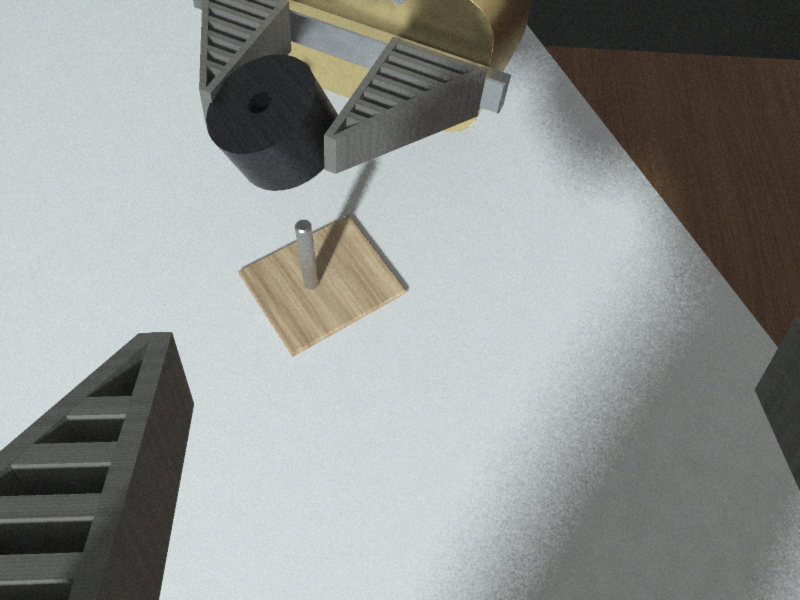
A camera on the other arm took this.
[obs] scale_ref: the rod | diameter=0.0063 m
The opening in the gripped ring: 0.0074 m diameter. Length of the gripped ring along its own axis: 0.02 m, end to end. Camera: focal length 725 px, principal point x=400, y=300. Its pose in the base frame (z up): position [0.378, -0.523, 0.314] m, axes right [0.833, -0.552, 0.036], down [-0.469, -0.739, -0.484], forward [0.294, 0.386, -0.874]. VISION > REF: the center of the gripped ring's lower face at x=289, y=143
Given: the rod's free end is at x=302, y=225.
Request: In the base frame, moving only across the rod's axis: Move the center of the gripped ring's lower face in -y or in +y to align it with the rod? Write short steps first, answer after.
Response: Move right ≈ 0.5 mm, along [0.92, -0.39, 0.00]
Move away from the camera ≈ 4.5 mm, along [0.39, 0.92, 0.00]
y: 0.5 × -0.39 + 4.5 × 0.92 = 3.9 mm
Final answer: +y

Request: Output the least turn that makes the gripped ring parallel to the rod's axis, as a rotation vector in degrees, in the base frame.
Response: [7, 19, 0]

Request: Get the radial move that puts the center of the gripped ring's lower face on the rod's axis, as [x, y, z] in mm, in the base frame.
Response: [2.2, 4.0, 0.0]

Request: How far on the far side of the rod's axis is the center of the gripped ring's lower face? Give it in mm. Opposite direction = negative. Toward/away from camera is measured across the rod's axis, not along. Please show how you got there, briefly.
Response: Leading end at x=289, y=143, rod at x=302, y=225
Gap along the axis ≈ 50.8 mm
Pushed straight on, it lands at x=303, y=235
Its miss has a component of 10.0 px toward the camera
Scale that way ≈ 2.22 px/mm
Offset = 10.0 / 2.22 = 4.5 mm
Final answer: -4.5

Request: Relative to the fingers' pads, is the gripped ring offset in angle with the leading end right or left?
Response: right

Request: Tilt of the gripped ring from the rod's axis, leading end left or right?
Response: right

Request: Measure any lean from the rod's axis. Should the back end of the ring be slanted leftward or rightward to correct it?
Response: It should be slanted rightward.
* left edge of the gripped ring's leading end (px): x=240, y=161
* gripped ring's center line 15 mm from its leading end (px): x=267, y=113
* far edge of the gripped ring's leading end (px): x=283, y=101
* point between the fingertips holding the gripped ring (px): x=268, y=131
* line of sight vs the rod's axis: 35°
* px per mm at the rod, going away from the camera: 2.2
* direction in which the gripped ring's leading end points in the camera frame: [0.31, 0.40, 0.87]
